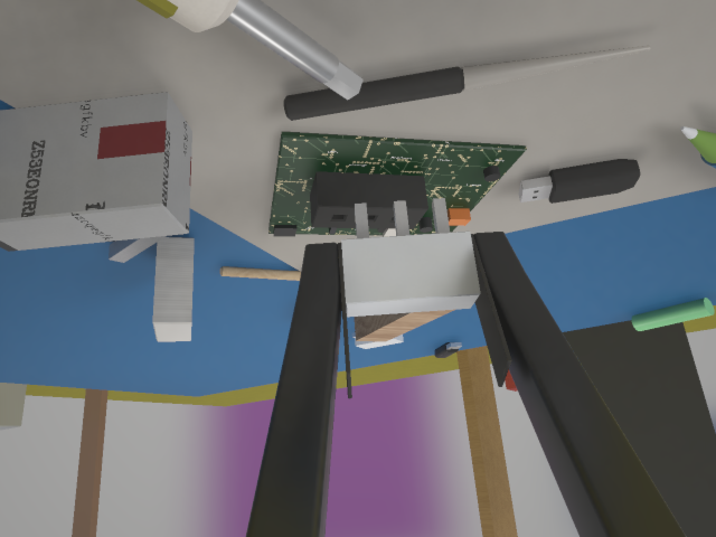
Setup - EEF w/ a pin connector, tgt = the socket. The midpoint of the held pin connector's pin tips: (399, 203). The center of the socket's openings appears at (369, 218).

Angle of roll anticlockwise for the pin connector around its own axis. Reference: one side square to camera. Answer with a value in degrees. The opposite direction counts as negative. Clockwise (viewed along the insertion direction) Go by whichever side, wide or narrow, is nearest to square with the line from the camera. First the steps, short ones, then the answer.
Across its leading end, its midline runs from (354, 206) to (443, 200)
Square to the camera, that would run from (354, 209) to (444, 198)
So it's rolled about 8° clockwise
=> -8
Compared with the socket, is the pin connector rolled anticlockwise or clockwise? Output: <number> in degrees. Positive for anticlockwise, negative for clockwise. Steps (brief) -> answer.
Across its leading end, its midline runs from (354, 206) to (443, 200)
Matched to the socket, that would run from (355, 202) to (441, 205)
So it's rolled about 12° anticlockwise
=> 12
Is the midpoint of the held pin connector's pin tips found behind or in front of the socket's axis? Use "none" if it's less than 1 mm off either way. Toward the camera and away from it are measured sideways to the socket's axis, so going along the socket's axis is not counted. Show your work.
Leading end at (399, 203), socket at (369, 218)
Gap along the axis ≈ 15.4 mm
Pushed straight in, it lands at (394, 160)
Its miss has a component of 54.9 px toward the viewer
Scale that way ≈ 1.33 px/mm
Offset = 54.9 / 1.33 = 41.3 mm
=> in front
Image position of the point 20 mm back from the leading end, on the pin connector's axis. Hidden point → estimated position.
(406, 264)
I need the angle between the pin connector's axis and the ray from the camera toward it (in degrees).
62
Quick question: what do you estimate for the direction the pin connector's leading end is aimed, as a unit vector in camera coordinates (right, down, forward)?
[-0.07, -0.93, 0.37]
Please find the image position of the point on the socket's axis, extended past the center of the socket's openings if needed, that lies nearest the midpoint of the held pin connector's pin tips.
(372, 255)
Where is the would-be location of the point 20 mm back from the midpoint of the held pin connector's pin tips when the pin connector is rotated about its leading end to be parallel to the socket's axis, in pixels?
(406, 264)
